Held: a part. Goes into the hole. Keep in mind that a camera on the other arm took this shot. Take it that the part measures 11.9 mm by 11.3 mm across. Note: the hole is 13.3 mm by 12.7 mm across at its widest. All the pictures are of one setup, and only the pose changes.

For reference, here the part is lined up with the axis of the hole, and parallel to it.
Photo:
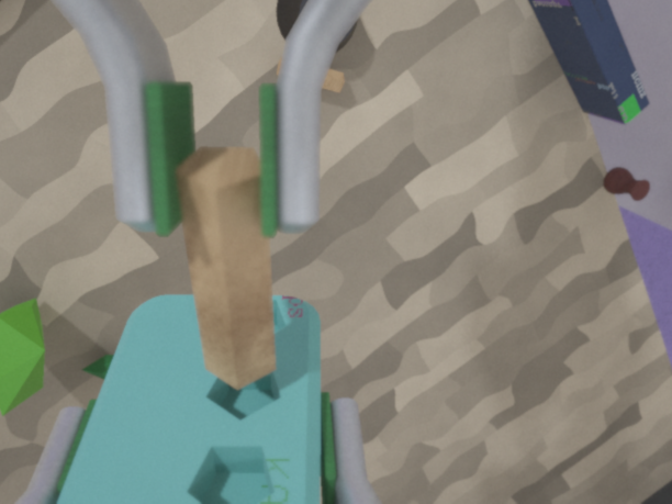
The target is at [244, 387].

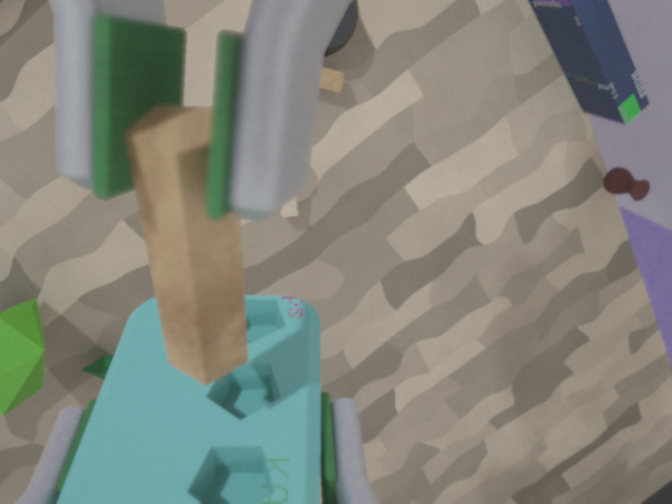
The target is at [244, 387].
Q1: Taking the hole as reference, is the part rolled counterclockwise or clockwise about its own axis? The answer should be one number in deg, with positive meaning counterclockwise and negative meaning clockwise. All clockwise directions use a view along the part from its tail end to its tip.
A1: 4.1

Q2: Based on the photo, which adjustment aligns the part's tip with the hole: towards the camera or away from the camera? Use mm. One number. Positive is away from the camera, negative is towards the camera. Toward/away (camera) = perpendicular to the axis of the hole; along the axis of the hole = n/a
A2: 6

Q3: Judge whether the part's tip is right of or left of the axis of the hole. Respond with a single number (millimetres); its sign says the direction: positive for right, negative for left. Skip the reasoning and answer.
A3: -5

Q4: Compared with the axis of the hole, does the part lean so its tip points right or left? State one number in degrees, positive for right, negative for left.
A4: -1.2

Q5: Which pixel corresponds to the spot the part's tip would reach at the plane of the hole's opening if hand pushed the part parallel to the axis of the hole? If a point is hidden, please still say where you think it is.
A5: [219, 417]

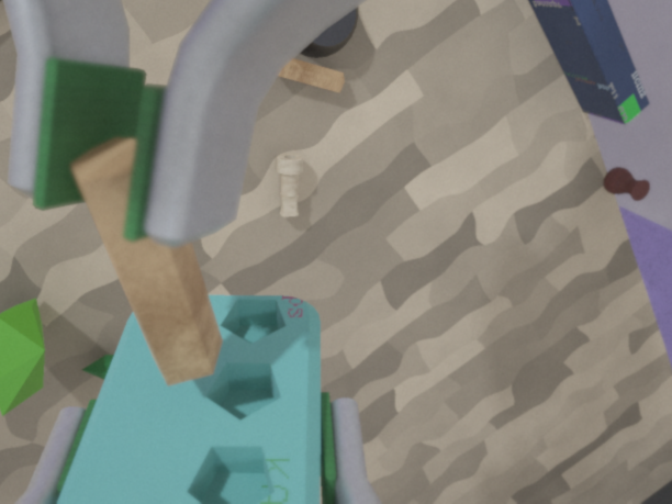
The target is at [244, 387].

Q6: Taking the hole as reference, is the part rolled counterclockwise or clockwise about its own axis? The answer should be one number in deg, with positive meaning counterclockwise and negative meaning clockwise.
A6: -22.2

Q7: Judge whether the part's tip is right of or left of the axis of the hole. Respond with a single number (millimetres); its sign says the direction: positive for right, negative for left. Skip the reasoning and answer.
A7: -9

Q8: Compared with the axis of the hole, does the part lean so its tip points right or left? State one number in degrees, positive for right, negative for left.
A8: 7.3

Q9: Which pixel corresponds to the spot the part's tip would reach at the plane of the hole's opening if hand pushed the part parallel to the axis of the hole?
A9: [195, 391]

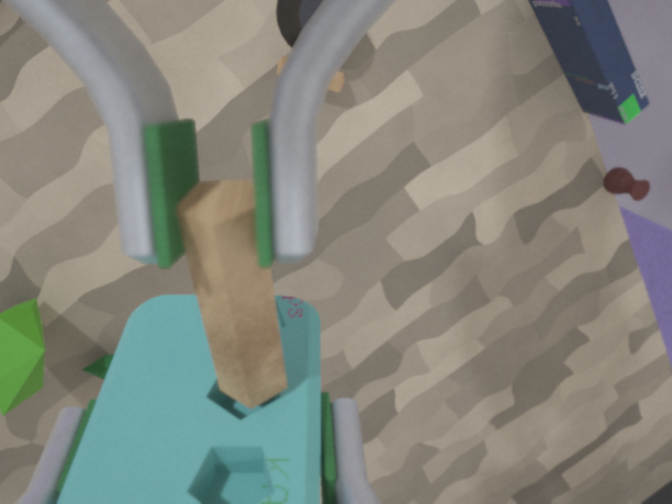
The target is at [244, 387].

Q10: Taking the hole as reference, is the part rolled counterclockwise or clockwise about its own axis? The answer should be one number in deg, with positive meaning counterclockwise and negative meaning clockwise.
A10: -0.3

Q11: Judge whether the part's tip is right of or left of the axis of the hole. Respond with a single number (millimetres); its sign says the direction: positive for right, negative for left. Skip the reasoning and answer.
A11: 2

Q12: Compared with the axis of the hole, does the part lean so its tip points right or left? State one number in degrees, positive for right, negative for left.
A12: 4.0

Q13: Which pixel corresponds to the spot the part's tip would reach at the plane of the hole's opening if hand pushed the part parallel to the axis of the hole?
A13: [255, 386]
